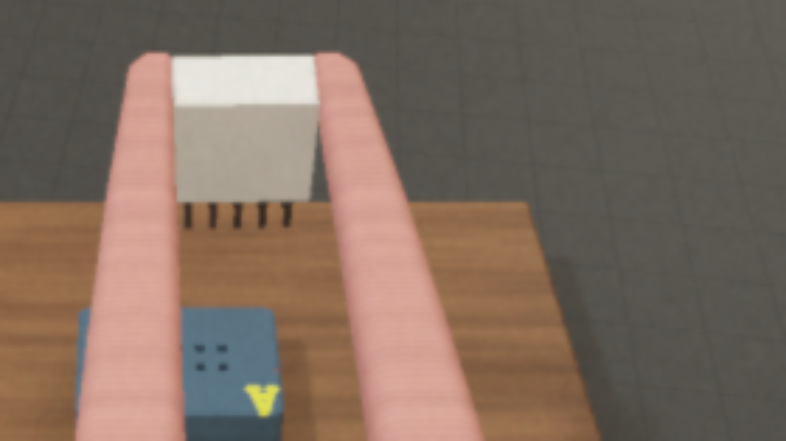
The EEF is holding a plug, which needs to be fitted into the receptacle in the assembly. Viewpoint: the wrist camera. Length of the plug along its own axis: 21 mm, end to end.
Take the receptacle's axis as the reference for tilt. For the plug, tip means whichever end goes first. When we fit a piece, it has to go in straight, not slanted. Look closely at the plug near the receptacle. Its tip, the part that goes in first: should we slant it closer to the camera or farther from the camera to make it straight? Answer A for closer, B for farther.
A
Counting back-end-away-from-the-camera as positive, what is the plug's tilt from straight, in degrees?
-9 degrees
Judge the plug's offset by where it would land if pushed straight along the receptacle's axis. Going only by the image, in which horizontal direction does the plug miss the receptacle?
Rightward
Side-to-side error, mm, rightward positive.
5.8 mm
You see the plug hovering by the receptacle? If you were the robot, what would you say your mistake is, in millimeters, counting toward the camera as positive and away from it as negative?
+2.1 mm
